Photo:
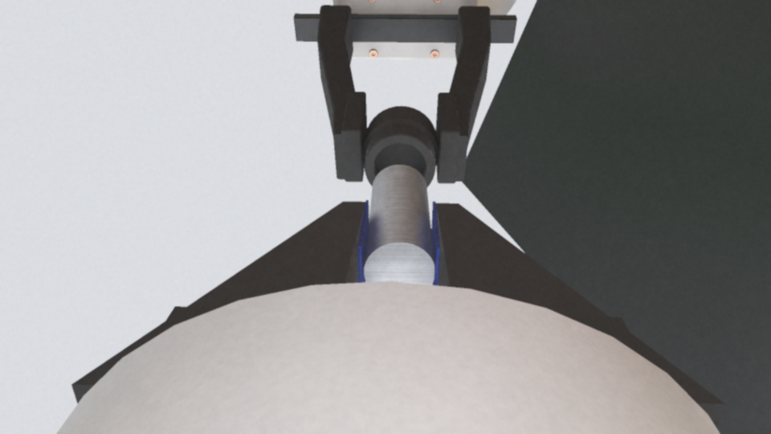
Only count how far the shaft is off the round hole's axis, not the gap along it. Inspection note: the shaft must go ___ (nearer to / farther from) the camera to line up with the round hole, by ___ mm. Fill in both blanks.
Farther from, 5 mm
